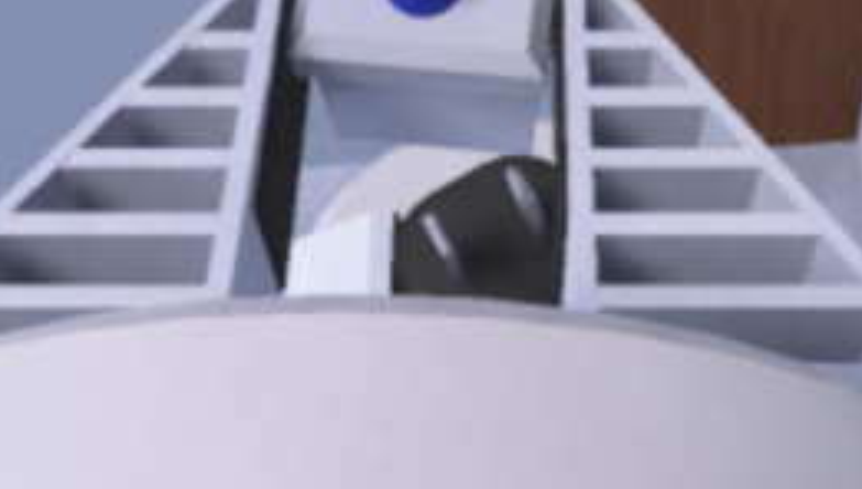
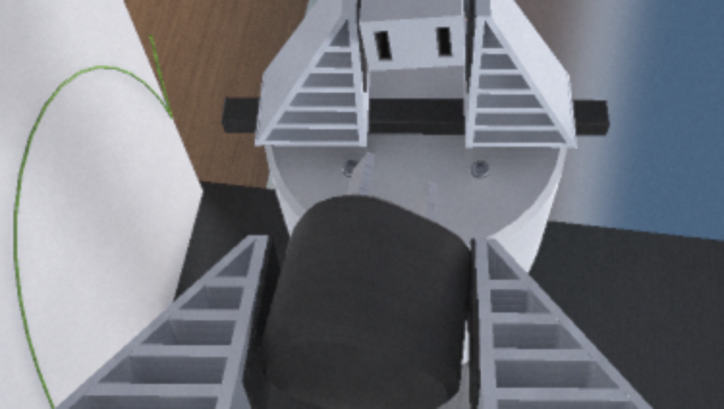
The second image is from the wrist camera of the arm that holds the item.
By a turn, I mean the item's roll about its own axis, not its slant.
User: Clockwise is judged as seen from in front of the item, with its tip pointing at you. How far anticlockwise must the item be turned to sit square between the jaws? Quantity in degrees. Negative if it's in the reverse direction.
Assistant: -30
